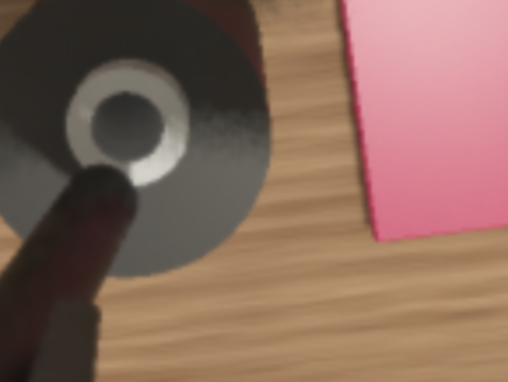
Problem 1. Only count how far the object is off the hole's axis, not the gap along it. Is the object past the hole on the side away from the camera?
Yes

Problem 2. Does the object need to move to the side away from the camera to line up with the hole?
No

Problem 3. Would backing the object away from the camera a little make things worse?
Yes

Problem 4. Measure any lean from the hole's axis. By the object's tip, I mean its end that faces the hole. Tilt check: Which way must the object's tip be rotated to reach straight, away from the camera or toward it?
The tip must be rotated 3° toward the camera.

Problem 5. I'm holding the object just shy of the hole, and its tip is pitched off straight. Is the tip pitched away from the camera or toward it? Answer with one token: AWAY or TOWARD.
AWAY

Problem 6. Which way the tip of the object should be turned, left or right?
It should be turned to the left.

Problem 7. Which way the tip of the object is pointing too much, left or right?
It points too much to the right.

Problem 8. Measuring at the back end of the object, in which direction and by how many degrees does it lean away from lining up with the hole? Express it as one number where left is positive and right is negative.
+5°
